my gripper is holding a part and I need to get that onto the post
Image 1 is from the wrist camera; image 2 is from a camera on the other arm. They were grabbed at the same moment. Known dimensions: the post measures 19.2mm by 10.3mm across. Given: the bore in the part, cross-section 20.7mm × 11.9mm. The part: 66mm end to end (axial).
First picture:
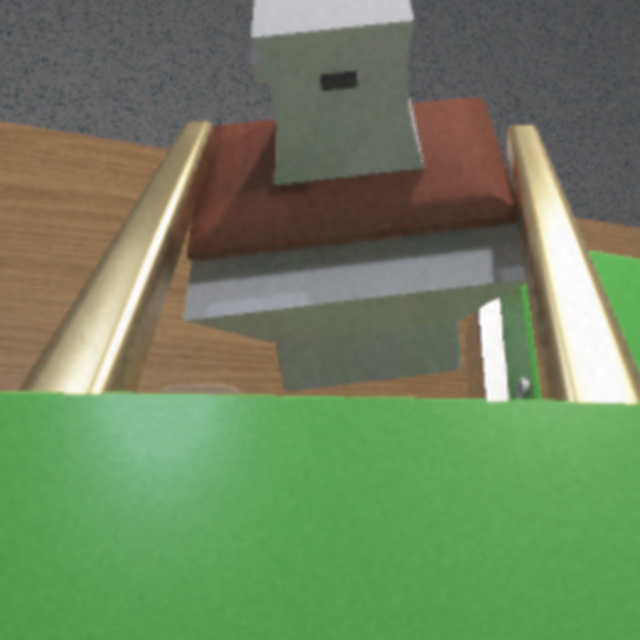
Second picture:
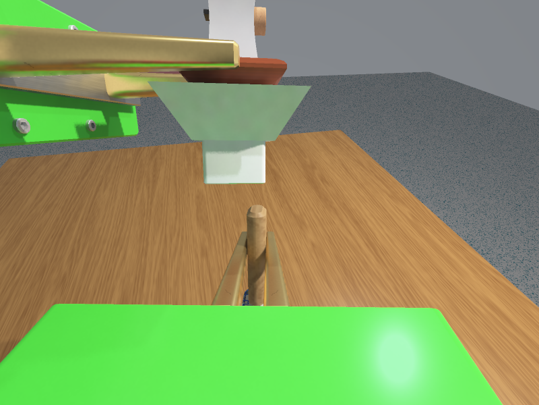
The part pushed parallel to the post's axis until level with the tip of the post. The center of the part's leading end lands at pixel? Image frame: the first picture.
(372, 425)
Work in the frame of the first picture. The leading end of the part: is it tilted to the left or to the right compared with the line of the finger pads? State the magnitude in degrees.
4 deg right
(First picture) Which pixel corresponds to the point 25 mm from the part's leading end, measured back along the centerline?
(355, 222)
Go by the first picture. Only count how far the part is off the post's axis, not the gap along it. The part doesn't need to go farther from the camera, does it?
Yes, it does.
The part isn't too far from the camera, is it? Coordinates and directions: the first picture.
No, it isn't.
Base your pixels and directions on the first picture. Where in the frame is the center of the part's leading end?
(368, 334)
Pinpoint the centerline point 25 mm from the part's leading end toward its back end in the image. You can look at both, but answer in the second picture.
(234, 112)
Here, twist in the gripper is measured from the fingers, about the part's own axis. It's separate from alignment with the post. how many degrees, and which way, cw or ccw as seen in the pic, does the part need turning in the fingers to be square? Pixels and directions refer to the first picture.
7° cw
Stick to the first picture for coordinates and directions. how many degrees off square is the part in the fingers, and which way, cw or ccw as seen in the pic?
7° ccw
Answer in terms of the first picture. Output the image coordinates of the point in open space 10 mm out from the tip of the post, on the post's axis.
(189, 360)
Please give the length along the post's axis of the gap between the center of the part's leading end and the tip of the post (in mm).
23.0
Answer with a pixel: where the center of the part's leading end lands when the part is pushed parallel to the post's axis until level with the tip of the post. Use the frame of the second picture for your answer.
(237, 232)
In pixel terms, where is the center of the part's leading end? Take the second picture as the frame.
(235, 178)
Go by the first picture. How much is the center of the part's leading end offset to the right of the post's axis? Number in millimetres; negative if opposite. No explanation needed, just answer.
32.7
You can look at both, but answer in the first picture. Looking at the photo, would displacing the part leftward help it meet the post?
Yes
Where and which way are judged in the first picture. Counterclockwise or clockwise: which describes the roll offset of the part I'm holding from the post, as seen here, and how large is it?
Counterclockwise, 7°.
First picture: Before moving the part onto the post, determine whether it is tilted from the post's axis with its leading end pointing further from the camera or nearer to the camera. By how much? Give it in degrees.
1 deg nearer
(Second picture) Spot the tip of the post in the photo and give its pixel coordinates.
(256, 208)
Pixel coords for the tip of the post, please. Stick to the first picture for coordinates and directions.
(195, 398)
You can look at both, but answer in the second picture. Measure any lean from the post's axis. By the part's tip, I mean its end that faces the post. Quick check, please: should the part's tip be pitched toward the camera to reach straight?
No
